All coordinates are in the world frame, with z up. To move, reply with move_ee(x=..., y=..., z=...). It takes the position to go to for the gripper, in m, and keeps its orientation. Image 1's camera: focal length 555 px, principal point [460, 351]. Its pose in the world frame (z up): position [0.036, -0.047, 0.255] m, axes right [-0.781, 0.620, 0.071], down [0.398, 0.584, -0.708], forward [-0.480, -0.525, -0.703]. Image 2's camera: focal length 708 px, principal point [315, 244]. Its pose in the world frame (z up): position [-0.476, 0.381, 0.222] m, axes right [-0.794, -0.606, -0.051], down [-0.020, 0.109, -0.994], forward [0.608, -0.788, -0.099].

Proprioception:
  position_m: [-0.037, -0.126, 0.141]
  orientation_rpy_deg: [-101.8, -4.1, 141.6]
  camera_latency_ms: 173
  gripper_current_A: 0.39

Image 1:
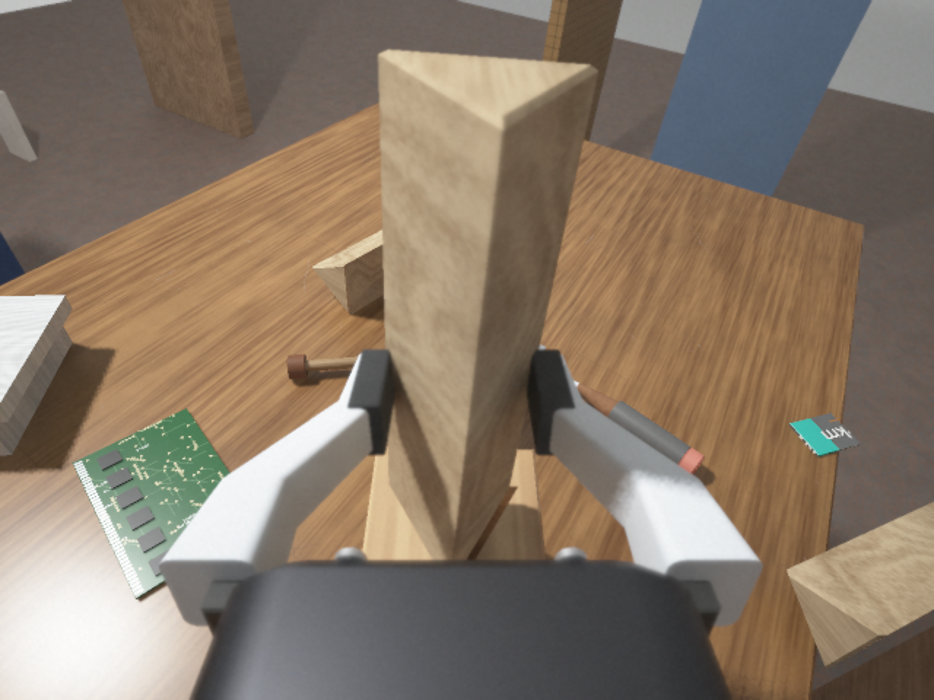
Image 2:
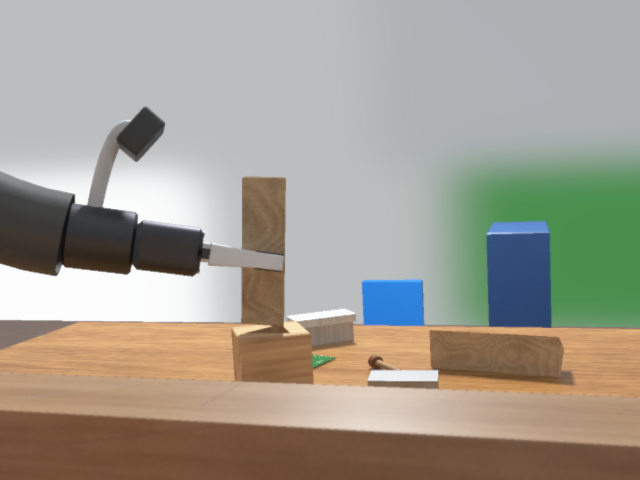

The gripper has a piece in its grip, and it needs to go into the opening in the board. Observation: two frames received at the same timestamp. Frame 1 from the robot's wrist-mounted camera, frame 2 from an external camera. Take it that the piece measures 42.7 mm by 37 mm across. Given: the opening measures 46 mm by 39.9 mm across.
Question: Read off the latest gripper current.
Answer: 0.39 A

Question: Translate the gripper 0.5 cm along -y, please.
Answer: move_ee(x=-0.037, y=-0.131, z=0.141)
